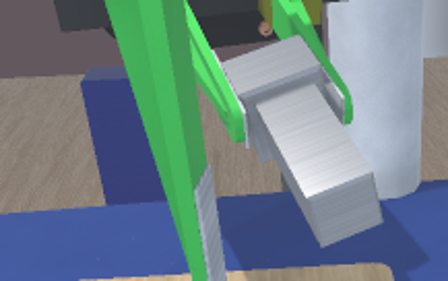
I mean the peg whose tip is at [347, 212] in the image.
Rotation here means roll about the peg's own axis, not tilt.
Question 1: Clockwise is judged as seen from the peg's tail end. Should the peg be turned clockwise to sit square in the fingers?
No
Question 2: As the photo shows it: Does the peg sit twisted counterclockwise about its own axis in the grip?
Yes
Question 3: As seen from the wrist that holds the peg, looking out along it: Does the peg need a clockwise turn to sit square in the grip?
No
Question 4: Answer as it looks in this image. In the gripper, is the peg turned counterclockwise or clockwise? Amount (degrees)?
13 deg counterclockwise
